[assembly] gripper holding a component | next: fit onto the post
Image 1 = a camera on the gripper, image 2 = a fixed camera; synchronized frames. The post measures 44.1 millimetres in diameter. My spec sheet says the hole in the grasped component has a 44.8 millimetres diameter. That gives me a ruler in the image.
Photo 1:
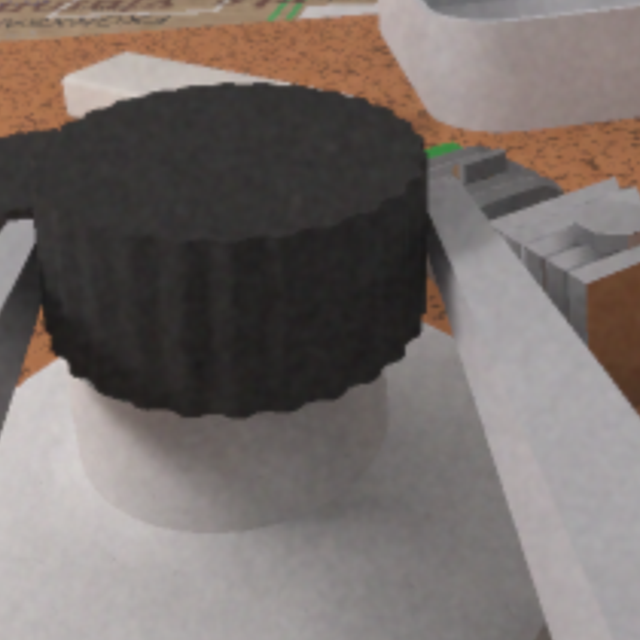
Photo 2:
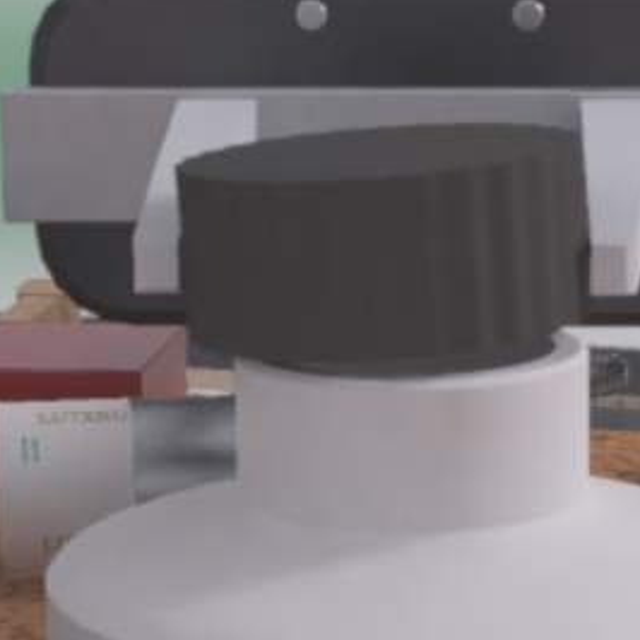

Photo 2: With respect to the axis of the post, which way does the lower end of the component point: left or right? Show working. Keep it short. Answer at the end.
Lower end at [392, 320]
20 mm back along its center line: [379, 162]
If it were straight, that would be at [390, 161]
The difference has a component of 11.0 px left
At about 8.08 px/mm, that's 11.0 / 8.08 = 1.4 mm
Its top leans asin(1.4 / 20) = 4° that way, so its lower end points right
=> Right

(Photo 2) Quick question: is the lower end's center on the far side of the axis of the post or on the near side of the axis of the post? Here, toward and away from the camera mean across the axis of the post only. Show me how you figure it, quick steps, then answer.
Photo 2: lower end at [392, 320], post at [412, 345]
Photo 1: lower end at [235, 296], post at [218, 301]
Let g be the gap along the axis, d the offset away from photo 2's camera, and s the offset to the right in photo 2
s ≈ -2.5 mm
In photo 2 it looks 3.1 mm out along the axis: 0.98 g + 0.2 d = 3.1
In photo 1 it looks 0.4 mm out along the axis: 0.86 g - 0.51 d + 0.02 s = 0.4
Solving: g = 2.5 mm, d = 3.3 mm
=> Far side

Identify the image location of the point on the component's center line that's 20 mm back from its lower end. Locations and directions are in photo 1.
[228, 158]

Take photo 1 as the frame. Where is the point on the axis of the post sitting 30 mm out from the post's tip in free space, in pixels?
[192, 98]

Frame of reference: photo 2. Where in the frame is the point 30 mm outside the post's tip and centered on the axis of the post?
[410, 104]

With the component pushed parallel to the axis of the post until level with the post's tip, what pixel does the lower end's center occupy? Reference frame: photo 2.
[392, 340]

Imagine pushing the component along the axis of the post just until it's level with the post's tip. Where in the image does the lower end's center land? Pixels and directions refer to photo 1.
[237, 312]

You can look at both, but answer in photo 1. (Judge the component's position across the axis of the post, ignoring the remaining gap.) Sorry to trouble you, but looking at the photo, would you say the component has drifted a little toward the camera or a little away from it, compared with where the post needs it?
toward

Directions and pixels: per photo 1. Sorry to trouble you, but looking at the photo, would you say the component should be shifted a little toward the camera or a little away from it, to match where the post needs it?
away
